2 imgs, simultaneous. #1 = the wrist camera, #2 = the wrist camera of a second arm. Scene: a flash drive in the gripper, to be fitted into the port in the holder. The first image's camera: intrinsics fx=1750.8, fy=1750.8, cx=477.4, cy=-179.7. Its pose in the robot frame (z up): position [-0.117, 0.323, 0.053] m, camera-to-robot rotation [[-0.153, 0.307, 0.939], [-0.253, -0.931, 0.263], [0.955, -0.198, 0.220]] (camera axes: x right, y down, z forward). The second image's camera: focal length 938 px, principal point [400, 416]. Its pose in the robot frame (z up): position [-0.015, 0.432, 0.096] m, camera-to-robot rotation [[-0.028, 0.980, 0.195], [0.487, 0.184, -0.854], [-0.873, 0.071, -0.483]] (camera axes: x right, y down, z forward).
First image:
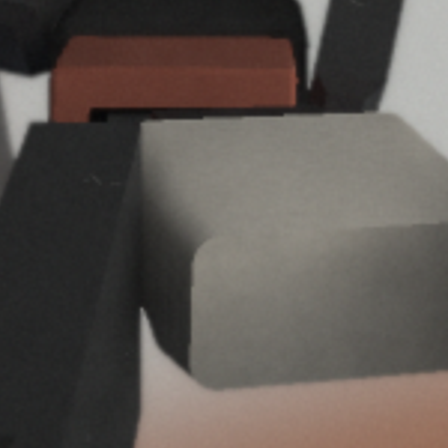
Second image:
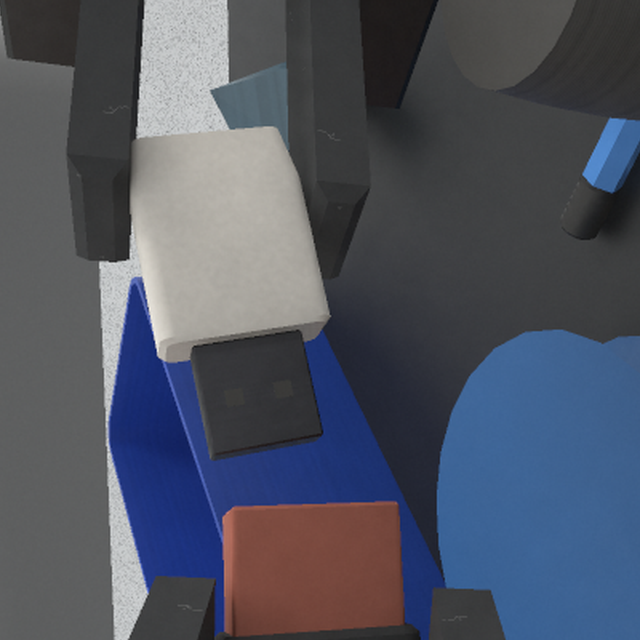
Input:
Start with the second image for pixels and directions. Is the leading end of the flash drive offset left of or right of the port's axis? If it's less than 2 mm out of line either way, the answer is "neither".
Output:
left
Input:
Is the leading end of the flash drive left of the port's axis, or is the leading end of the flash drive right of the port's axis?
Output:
left
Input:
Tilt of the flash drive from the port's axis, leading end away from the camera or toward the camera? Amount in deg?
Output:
away, 1°
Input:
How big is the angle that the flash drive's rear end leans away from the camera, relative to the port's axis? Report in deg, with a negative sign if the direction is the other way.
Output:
-1
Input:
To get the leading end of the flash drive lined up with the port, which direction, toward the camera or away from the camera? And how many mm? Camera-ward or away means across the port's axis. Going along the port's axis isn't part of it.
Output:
away, 2.3 mm
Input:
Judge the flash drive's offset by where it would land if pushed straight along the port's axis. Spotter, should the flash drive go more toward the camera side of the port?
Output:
No
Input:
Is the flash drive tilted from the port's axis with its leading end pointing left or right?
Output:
right
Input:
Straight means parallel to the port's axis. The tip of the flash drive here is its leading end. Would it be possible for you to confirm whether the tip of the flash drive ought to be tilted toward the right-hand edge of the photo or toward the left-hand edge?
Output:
It ought to be tilted toward the left-hand edge.
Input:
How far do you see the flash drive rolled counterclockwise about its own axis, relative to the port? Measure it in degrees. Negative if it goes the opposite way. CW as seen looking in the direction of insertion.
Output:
0
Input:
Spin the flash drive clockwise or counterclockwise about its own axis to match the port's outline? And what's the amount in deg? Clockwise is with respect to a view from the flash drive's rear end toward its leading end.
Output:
0°
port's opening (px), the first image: [172, 139]
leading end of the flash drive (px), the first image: [235, 137]
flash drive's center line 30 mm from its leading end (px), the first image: [328, 274]
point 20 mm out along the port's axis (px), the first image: [160, 214]
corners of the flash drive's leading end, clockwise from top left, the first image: [150, 109], [319, 103], [317, 165], [149, 173]
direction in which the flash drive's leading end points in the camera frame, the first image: [-0.30, -0.07, 0.95]
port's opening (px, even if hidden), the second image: [309, 507]
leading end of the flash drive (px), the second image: [267, 448]
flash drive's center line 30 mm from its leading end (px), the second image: [213, 188]
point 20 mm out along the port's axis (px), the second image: [302, 331]
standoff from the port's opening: 6.4 mm
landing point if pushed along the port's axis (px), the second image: [269, 507]
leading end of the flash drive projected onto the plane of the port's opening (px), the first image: [236, 117]
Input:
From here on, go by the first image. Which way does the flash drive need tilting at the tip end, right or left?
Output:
Right
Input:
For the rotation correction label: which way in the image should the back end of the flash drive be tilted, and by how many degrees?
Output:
Left, 10°
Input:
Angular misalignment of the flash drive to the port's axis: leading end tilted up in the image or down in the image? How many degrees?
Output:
up, 1°
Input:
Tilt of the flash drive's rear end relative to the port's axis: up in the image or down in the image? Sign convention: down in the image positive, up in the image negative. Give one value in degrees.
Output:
1
